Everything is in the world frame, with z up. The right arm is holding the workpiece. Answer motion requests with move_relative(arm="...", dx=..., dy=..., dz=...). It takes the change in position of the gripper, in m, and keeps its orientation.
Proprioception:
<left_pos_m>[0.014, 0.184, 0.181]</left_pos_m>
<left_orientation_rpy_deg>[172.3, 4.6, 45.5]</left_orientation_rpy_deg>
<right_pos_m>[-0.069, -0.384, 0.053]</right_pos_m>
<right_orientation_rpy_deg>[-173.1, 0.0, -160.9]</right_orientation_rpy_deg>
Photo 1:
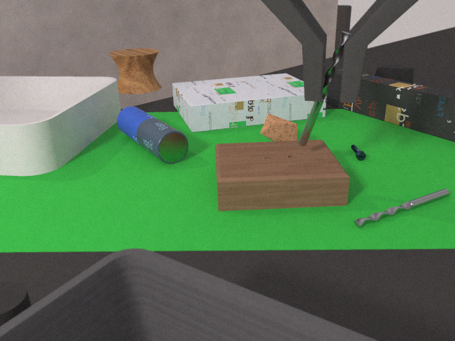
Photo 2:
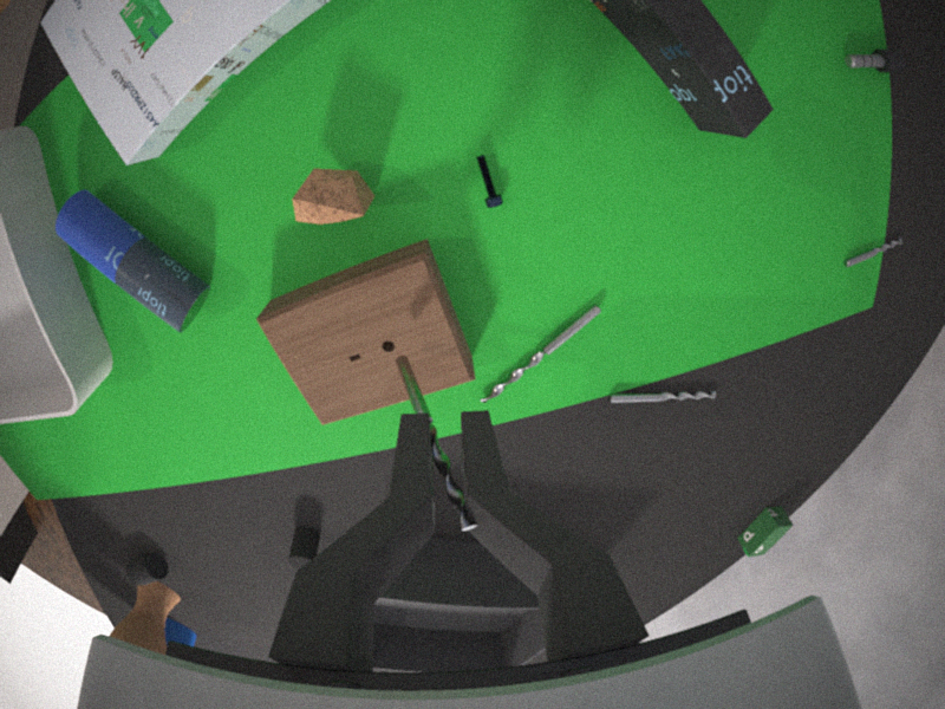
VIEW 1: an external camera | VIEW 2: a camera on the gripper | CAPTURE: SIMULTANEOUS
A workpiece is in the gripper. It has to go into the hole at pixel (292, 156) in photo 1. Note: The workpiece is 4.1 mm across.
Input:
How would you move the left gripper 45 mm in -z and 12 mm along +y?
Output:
move_relative(arm="left", dx=0.000, dy=0.012, dz=-0.045)
